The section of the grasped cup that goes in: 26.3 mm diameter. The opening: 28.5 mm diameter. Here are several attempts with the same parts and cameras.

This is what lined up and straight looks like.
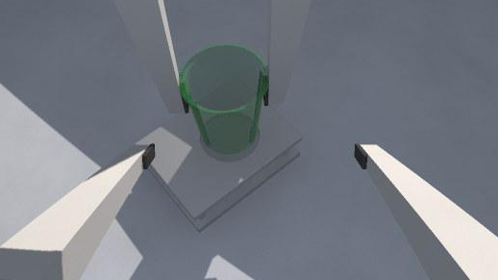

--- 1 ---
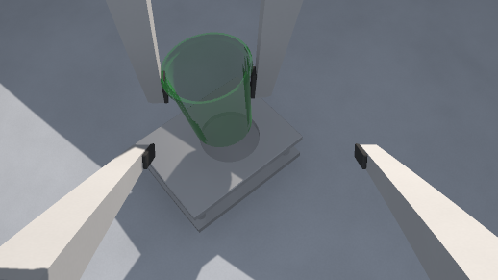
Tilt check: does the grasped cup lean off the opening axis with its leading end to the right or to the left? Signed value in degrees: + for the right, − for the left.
6

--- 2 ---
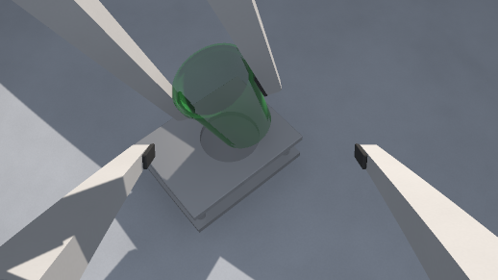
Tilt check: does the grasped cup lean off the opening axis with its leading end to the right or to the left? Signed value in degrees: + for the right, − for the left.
19

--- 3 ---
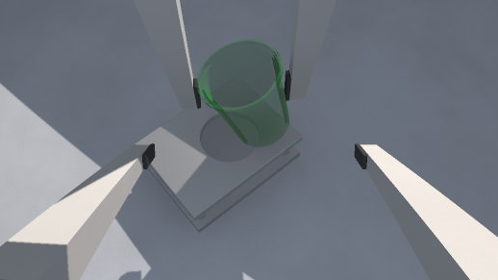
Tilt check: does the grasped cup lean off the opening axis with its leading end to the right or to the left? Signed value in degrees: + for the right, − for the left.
15

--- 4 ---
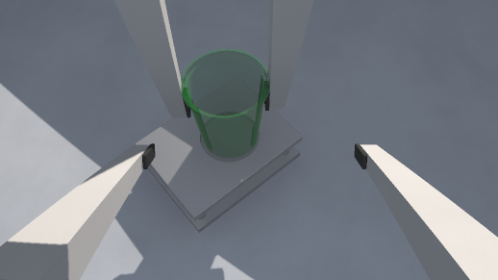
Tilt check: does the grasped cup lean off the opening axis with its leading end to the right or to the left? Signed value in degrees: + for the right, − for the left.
0

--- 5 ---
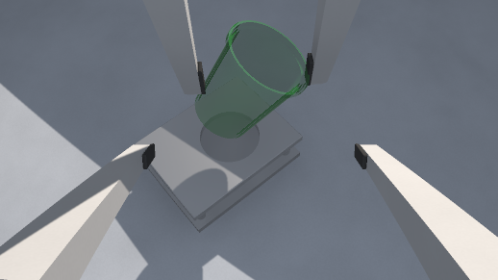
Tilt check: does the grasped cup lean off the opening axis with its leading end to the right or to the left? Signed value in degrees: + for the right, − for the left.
-32

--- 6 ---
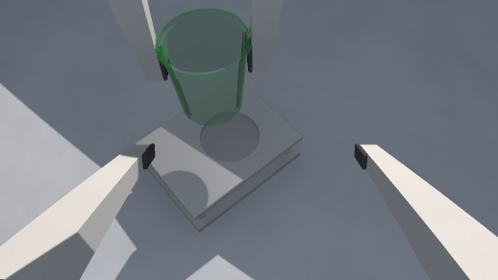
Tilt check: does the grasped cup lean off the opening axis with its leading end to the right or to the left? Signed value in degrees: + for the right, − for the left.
0
